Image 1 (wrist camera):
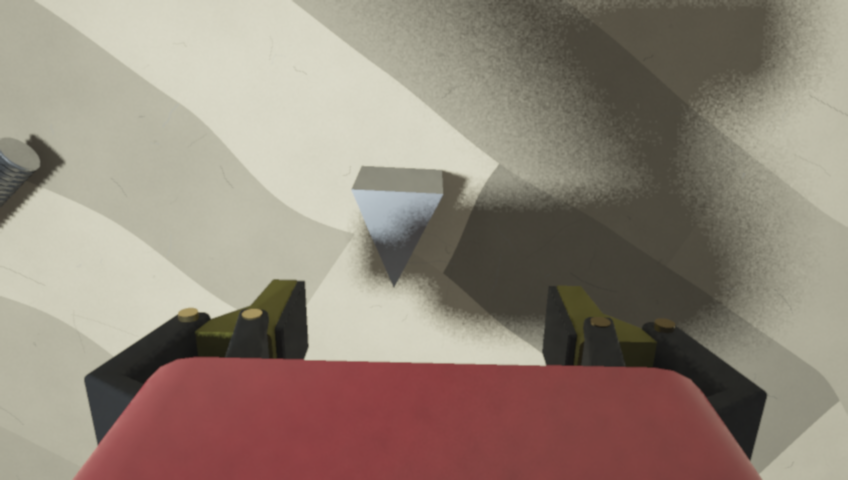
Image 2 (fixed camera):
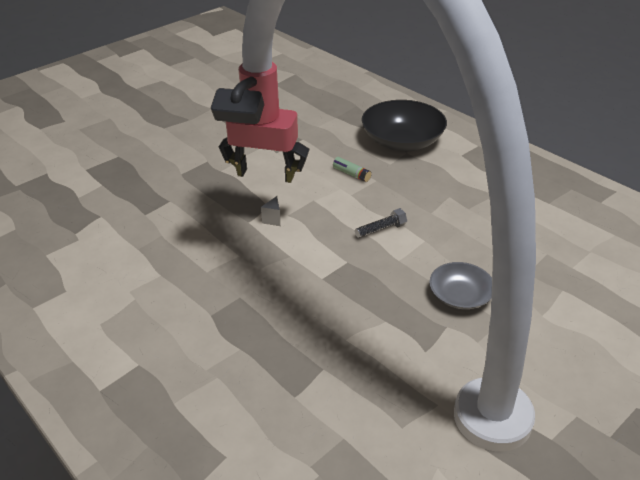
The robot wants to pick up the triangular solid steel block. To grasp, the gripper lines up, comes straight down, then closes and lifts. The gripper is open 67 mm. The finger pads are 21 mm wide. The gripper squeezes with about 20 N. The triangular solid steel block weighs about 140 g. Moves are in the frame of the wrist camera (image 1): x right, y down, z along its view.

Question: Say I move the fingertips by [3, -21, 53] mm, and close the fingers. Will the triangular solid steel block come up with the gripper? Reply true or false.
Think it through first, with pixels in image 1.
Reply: Open fingertips: [343, 240] and [525, 244]
Their height above the table: 21 mm
Way in: clear.
The fingers overlap it by 12 mm from their tips.
Width at the pads: 18 mm
Once gripped, the pads press on it about 25° from head-on.
Weight: about 140 g
Center of mass: [398, 210], 10 mm horizontally from the middle of where it's gripped
The pads can hold that.
Answer: true

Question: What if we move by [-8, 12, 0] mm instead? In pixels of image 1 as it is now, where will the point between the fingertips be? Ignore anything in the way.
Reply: [397, 359]

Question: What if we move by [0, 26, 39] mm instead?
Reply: [425, 377]

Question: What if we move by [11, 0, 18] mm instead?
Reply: [460, 309]
